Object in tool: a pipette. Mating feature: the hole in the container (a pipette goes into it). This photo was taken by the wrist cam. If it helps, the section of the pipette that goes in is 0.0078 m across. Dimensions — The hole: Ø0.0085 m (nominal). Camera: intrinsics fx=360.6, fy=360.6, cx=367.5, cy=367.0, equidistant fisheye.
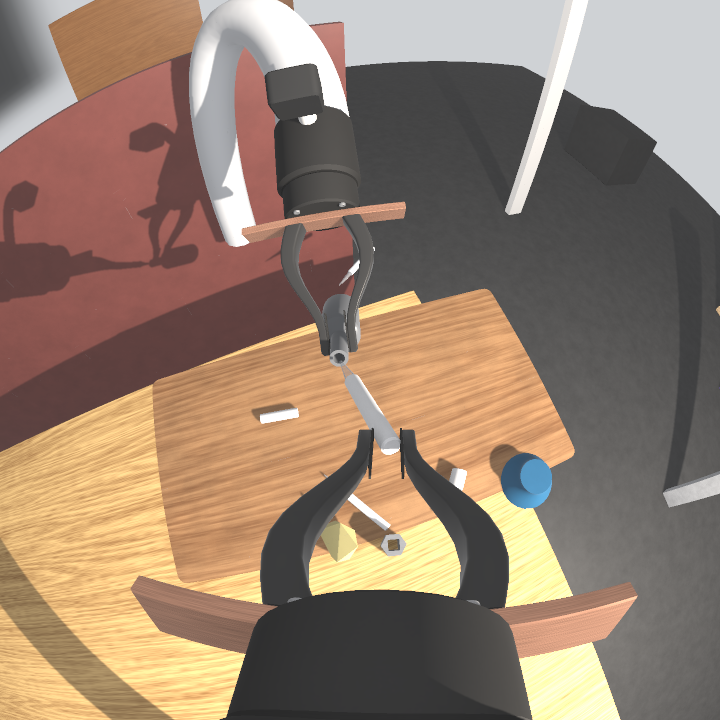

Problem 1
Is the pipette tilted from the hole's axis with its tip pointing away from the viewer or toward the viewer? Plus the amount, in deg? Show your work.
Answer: Tip at (340, 361)
50 mm back along its center line: (360, 394)
If it were straight, that would be at (339, 404)
The difference has a component of 8.6 px toward the viewer
At about 1.43 px/mm, that's 8.6 / 1.43 = 6.0 mm
Its rear end leans asin(6.0 / 50) = 7° that way, so its tip points away from the viewer
=> Away, 7 degrees
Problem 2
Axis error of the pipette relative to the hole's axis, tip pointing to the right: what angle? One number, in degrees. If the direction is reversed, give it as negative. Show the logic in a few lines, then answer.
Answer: Tip at (340, 361)
50 mm back along its center line: (360, 394)
If it were straight, that would be at (339, 404)
The difference has a component of 20.5 px to the right
At about 1.75 px/mm, that's 20.5 / 1.75 = 11.7 mm
Its rear end leans asin(11.7 / 50) = 14° that way, so its tip points to the left
=> -14
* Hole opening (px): (339, 358)
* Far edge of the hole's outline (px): (338, 363)
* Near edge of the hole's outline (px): (339, 353)
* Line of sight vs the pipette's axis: 26 degrees
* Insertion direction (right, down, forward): [-0.05, -0.51, 0.86]
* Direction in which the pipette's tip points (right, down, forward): [-0.29, -0.39, 0.87]
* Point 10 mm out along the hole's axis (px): (338, 365)
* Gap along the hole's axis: 5.3 mm
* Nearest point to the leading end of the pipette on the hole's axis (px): (338, 362)
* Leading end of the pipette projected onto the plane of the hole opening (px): (340, 357)
